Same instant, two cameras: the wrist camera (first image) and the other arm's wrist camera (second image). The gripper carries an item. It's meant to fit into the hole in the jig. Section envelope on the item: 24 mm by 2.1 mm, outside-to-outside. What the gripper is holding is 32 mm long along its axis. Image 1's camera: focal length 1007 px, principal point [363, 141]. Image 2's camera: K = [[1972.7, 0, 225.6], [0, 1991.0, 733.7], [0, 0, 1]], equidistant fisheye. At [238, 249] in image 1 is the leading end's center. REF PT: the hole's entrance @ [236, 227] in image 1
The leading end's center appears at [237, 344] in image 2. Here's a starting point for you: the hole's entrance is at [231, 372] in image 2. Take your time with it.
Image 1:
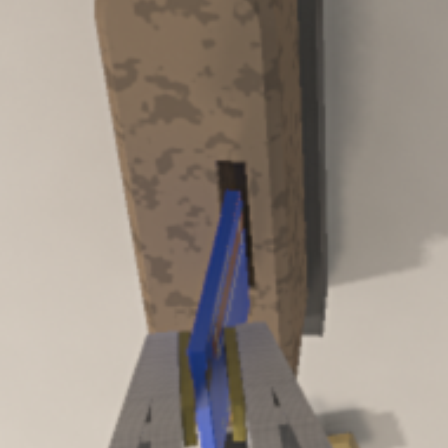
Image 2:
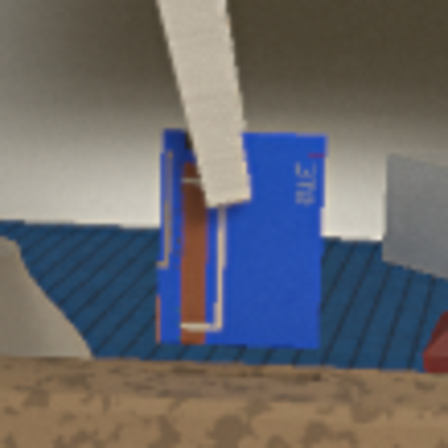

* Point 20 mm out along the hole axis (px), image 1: [216, 319]
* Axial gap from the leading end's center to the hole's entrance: 4 mm

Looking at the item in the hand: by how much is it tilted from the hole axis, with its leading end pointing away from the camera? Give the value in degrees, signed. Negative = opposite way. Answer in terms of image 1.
0
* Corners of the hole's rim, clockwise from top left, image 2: [145, 365], [318, 372], [318, 380], [142, 372]

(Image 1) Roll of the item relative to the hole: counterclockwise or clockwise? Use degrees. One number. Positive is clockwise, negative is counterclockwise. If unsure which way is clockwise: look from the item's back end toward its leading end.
0

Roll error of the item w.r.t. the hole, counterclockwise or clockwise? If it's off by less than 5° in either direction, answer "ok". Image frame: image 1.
ok
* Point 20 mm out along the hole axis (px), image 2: [235, 241]
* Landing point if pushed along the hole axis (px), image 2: [236, 371]
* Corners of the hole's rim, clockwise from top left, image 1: [216, 161], [245, 162], [255, 288], [229, 287]
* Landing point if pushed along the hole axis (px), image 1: [242, 231]
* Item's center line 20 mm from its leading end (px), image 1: [218, 345]
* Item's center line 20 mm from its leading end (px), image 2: [241, 212]

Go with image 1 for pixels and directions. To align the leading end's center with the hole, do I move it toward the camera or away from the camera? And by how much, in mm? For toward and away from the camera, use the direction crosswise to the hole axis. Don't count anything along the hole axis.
Toward, 1 mm

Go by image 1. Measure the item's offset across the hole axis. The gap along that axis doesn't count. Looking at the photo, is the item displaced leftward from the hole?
No
